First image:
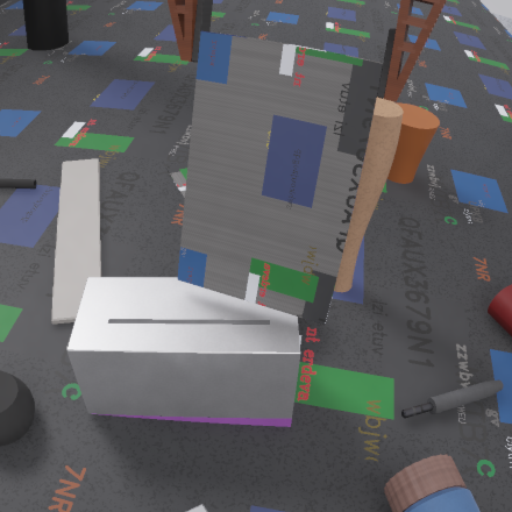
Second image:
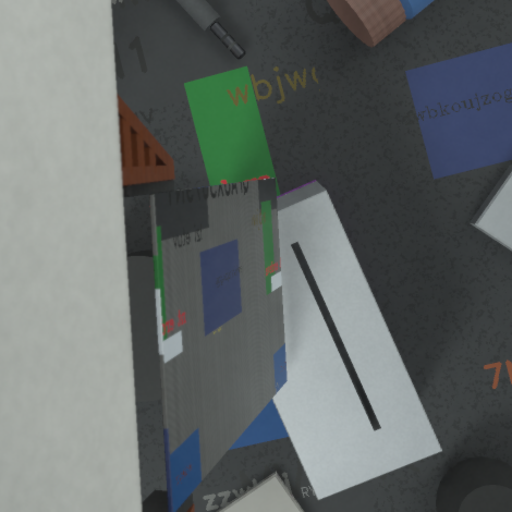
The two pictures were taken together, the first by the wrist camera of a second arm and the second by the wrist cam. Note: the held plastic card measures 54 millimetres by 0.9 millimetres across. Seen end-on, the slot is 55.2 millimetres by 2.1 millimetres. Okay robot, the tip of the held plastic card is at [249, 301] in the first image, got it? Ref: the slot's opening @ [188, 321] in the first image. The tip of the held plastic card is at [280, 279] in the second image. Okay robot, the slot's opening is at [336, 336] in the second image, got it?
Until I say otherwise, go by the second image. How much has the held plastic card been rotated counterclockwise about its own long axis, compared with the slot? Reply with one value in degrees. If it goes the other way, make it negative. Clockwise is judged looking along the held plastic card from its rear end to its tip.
-20
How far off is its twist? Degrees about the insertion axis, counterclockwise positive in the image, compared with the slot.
-20
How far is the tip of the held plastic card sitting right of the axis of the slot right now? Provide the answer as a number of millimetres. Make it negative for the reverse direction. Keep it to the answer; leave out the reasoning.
-15
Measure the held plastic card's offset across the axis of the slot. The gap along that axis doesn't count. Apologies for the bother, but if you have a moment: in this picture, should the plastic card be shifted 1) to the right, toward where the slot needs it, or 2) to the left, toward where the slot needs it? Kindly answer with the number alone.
1
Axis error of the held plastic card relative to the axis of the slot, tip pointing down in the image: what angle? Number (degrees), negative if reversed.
2
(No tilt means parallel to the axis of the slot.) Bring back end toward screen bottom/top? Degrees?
Toward screen bottom, 2°
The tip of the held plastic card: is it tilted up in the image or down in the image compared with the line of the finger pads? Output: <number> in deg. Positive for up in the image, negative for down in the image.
0
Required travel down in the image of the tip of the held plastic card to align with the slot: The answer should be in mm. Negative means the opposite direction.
16
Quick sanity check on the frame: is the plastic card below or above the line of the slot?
Above
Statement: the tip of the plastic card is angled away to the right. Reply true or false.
true
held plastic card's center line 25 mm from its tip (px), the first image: [260, 235]
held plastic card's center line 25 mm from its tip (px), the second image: [255, 294]
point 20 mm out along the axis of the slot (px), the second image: [343, 357]
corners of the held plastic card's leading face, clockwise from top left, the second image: [272, 182], [276, 182], [287, 375], [283, 375]
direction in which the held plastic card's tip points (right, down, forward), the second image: [0.34, -0.03, 0.94]
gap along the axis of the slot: 3 mm
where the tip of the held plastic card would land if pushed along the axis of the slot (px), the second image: [279, 277]
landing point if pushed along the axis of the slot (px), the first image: [249, 306]
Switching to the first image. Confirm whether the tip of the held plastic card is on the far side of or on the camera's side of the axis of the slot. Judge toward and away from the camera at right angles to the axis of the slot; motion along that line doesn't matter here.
far side
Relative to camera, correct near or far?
Near
